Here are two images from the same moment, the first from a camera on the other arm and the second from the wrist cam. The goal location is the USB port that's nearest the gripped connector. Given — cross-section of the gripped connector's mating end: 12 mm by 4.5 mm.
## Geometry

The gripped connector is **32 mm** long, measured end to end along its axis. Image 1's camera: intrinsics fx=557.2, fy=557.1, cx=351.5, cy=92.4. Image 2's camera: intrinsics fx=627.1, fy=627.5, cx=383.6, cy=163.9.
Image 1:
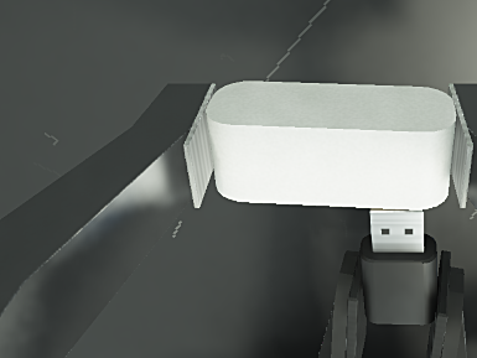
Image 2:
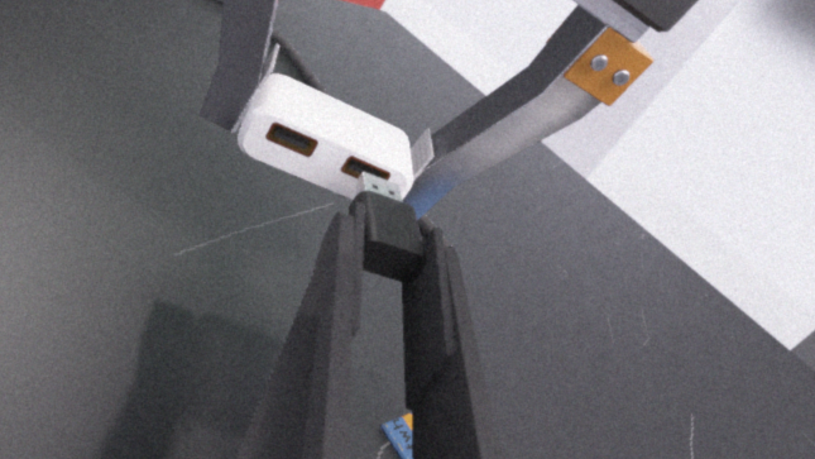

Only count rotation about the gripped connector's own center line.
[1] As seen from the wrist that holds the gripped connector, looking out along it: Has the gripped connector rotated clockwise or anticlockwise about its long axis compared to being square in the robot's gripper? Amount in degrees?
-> 6° clockwise
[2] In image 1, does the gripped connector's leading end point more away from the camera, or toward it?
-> toward
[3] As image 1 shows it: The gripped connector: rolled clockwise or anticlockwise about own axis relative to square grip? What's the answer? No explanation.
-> anticlockwise
